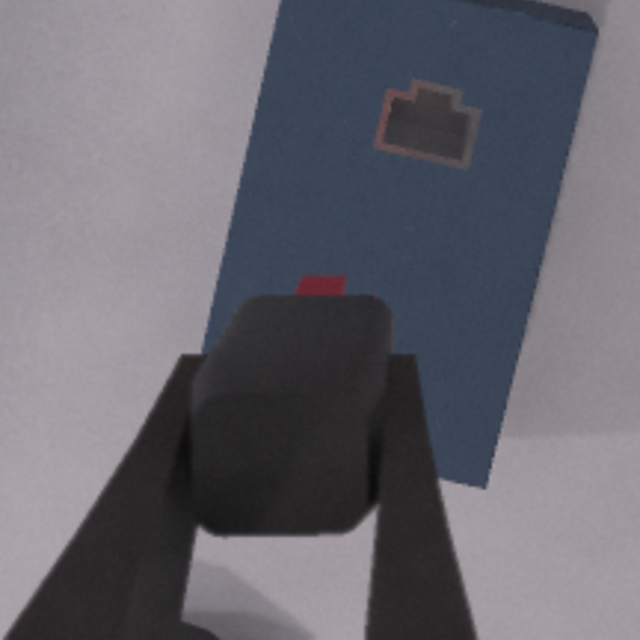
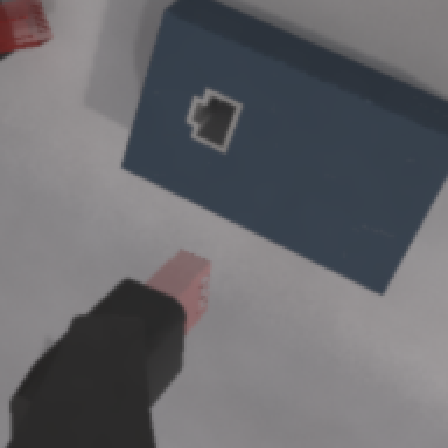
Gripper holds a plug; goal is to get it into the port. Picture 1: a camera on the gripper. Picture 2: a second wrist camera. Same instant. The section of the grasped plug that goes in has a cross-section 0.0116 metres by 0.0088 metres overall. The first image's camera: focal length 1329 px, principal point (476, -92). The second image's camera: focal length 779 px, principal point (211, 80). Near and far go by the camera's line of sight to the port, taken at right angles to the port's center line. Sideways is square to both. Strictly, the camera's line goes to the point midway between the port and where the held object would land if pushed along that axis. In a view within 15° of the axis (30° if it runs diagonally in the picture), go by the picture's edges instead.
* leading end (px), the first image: (324, 322)
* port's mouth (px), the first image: (427, 128)
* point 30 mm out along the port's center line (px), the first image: (418, 189)
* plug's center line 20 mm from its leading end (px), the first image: (308, 374)
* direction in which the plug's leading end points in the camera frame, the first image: [-0.03, 0.05, 1.00]
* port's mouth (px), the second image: (216, 121)
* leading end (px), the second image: (194, 279)
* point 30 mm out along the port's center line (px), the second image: (164, 184)
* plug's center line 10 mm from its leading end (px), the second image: (167, 308)
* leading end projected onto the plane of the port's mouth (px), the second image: (261, 171)
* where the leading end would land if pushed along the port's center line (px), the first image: (357, 209)

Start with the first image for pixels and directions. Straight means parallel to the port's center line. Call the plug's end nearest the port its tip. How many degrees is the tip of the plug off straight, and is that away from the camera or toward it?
8°, away from the camera

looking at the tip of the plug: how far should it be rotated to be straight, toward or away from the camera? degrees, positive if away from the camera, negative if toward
-8°

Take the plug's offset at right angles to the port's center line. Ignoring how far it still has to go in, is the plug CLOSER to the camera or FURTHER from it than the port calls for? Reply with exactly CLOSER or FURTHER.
FURTHER

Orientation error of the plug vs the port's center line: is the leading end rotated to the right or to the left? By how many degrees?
0°

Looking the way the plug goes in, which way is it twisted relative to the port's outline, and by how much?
Counterclockwise, 13°

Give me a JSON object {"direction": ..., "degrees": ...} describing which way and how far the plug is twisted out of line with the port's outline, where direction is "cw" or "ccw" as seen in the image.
{"direction": "ccw", "degrees": 13}

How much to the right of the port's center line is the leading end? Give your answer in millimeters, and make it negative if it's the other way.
-8

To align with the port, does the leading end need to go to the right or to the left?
right
